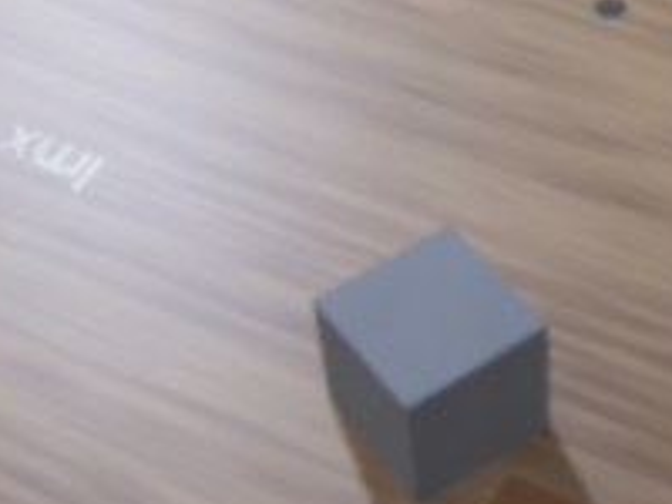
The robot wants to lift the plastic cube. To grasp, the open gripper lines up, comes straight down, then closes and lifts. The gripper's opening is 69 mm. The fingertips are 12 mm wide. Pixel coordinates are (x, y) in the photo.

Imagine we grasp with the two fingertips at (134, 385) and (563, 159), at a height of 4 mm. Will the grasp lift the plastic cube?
No.
